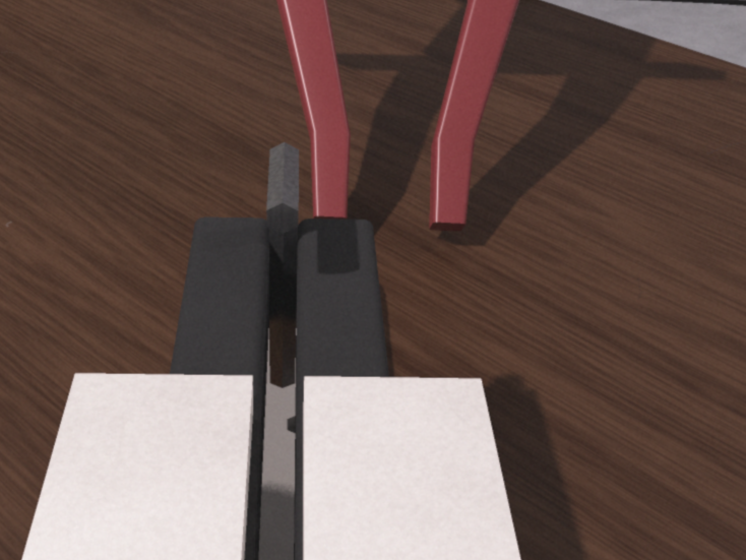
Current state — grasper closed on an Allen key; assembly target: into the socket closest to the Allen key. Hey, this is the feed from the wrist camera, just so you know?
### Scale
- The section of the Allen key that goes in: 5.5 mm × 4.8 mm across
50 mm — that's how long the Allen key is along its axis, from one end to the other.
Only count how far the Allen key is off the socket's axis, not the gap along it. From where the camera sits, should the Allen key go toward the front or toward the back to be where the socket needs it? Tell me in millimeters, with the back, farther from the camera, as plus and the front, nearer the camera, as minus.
+6.3 mm
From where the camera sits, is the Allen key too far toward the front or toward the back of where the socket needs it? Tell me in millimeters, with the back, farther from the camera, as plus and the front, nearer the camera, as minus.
-6.3 mm
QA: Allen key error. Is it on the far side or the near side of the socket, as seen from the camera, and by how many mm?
Near side, 6.3 mm
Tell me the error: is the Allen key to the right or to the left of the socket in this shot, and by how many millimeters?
To the left, 3.4 millimeters
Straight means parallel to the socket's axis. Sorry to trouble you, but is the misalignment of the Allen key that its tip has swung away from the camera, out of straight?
No
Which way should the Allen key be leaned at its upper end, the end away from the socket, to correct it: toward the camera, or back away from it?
Toward the camera
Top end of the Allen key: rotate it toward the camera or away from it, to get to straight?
Toward
